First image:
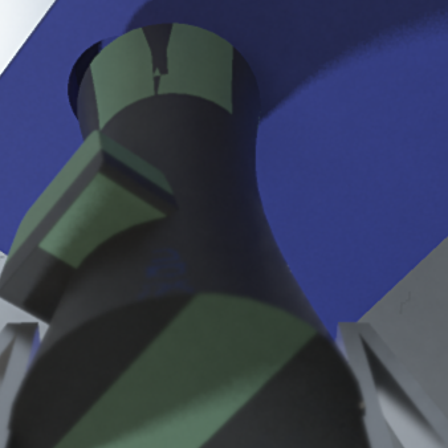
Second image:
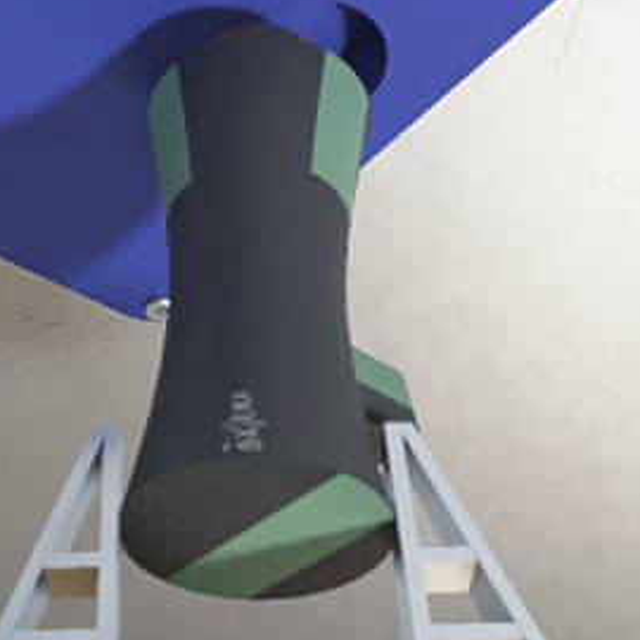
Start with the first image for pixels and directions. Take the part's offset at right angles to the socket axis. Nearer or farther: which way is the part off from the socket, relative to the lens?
Nearer

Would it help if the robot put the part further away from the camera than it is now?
Yes

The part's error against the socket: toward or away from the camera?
Toward

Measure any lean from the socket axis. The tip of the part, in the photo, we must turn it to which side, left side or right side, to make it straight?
right

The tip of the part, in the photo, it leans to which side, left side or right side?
left

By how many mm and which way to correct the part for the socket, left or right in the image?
6.3 mm left

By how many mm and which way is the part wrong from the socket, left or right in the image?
6.3 mm right

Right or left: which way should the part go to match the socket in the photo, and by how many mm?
Left, 6.3 mm
